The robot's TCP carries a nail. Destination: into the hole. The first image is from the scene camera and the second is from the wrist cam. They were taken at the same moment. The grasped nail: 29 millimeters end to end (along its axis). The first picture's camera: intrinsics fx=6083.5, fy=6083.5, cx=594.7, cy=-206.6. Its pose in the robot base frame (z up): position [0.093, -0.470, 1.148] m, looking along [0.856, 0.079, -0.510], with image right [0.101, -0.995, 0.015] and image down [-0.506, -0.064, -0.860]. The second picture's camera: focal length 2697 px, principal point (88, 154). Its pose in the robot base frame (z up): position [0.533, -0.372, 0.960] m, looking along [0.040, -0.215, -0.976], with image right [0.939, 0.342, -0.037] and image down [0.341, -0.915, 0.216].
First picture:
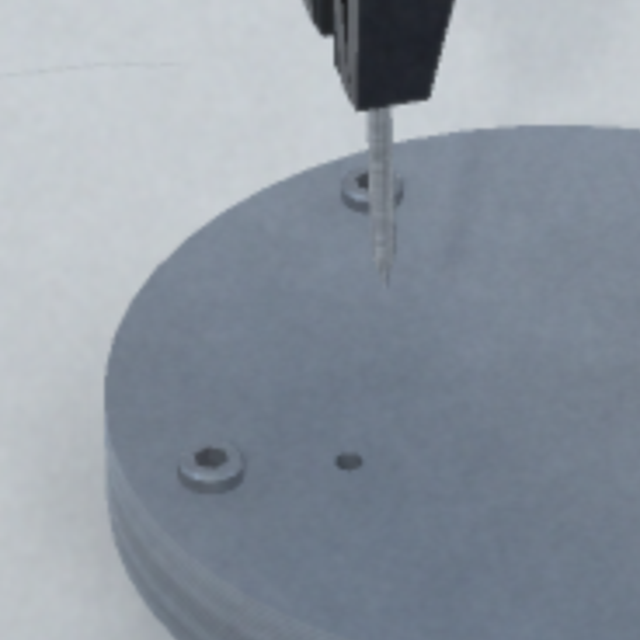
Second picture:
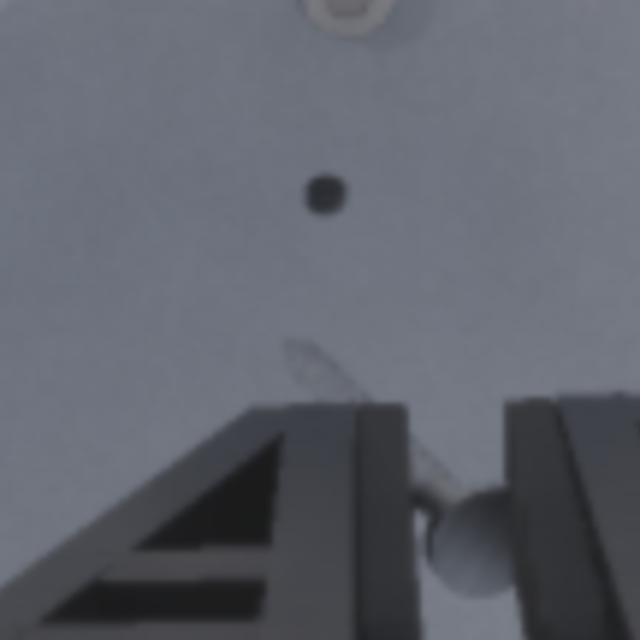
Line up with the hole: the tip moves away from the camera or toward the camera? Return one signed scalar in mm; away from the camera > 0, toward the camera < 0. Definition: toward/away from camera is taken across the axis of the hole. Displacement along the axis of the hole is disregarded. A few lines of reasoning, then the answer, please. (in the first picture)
The first picture: tip at (385, 286), hole at (348, 461)
The second picture: tip at (284, 341), hole at (325, 195)
Let g be the gap along the axis, d the offset away from the first picture's camera, and s the offset to the right in the first picture
s ≈ 3.5 mm
In the first picture it looks 16.2 mm out along the axis: 0.8 g + 0.6 d = 16.2
In the second picture it looks -3.8 mm across the axis (right is positive): 0.91 d - 0.42 s = -3.8
Solving: g = 22.2 mm, d = -2.6 mm
Final answer: 2.6

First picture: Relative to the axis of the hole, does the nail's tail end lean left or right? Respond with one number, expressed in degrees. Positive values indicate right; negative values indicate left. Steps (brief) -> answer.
Tip at (385, 286)
10 mm back along its center line: (381, 184)
If it were straight, that would be at (384, 197)
The difference has a component of 3.0 px left
At about 10.85 px/mm, that's 3.0 / 10.85 = 0.3 mm
Its tail end leans asin(0.3 / 10) = 2° that way, so its tip points right
Final answer: -2

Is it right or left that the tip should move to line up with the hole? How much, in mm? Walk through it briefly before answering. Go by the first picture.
Tip at (385, 286), hole at (348, 461)
Gap along the axis ≈ 22.2 mm
Pushed straight in, it lands at (385, 477)
Its miss has a component of 36.8 px right
Scale that way ≈ 10.55 px/mm
Offset = 36.8 / 10.55 = 3.5 mm
Final answer: Left, 3.5 mm

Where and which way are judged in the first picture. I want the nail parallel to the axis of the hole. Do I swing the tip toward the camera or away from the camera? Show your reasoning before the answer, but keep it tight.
If it were straight, the nail would be seen about 55° from end-on
It's seen about 70° from end-on
Its tail end leans 70 - 55 = 15° away from the camera, so its tip points toward the camera
Final answer: Away

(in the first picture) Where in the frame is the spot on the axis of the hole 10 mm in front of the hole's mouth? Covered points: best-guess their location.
(348, 376)

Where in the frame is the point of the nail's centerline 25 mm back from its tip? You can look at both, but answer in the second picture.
(451, 509)

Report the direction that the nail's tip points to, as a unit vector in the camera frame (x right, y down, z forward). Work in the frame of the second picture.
[-0.23, -0.24, 0.94]

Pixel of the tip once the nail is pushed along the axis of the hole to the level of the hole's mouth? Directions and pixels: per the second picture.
(272, 240)

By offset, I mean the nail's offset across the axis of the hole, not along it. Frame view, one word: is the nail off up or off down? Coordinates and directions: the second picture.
down

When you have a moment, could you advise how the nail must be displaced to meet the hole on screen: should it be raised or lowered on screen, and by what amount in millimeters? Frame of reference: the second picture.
Raised, 2.9 mm
